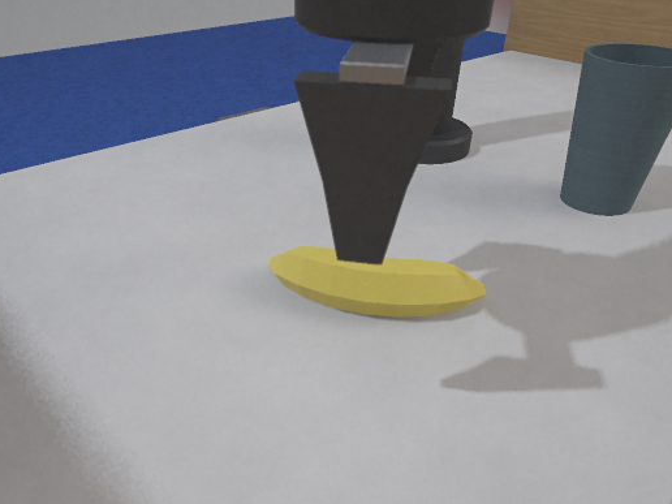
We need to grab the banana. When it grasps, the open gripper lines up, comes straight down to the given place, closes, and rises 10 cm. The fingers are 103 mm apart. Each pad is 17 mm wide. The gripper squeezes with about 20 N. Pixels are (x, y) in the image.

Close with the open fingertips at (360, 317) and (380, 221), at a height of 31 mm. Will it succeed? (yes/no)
no
